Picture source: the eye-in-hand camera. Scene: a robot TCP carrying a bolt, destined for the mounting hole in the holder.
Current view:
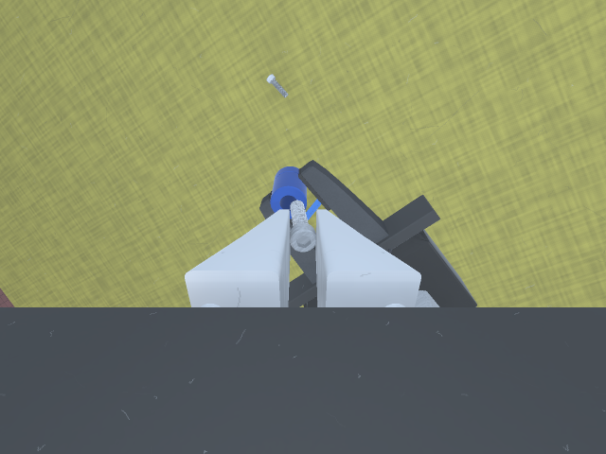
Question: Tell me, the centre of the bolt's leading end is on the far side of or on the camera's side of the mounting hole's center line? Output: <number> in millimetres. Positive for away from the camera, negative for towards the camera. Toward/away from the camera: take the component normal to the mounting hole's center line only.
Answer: 0

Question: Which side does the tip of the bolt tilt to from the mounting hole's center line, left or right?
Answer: Left
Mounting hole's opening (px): (288, 203)
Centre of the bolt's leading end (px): (297, 206)
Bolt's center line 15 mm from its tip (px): (300, 224)
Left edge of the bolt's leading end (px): (290, 206)
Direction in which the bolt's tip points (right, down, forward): [-0.10, -0.50, 0.86]
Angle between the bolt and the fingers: 6 degrees
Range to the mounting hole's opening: 14.4 cm
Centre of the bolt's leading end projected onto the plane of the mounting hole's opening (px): (297, 204)
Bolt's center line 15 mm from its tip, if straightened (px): (296, 224)
